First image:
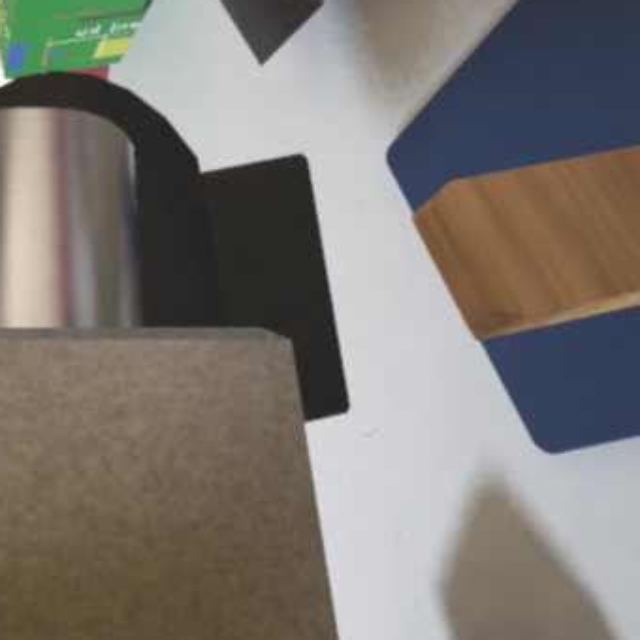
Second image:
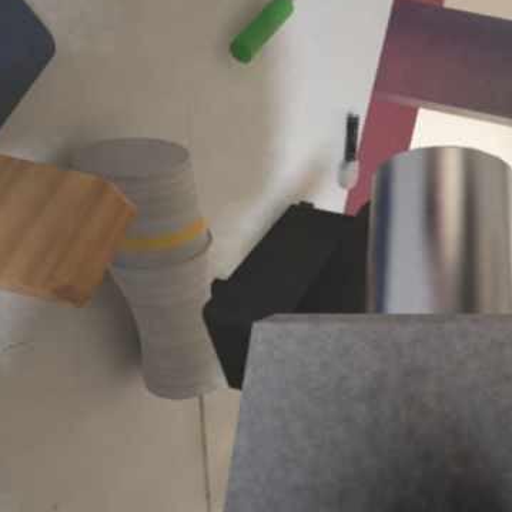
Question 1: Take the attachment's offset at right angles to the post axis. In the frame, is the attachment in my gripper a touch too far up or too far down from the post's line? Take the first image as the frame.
up
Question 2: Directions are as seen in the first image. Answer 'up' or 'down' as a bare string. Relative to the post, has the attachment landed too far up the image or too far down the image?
up
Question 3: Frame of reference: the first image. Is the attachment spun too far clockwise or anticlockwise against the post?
clockwise
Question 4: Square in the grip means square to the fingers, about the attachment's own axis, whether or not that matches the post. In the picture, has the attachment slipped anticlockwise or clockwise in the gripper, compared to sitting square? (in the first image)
clockwise
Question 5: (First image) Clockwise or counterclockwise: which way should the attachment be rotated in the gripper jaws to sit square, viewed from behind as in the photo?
Counterclockwise
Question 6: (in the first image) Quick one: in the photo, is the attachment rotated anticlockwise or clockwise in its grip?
It's rotated clockwise in its grip.
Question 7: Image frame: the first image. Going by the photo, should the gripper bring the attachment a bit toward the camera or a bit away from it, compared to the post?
A bit away from the camera, 4.5 mm.
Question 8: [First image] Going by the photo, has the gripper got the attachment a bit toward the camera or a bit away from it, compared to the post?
A bit toward the camera, 4.5 mm.
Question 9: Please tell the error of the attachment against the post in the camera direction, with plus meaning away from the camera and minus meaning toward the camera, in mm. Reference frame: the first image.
-4.5 mm
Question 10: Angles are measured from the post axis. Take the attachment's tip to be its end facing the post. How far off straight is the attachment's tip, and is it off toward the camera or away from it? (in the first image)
2°, toward the camera
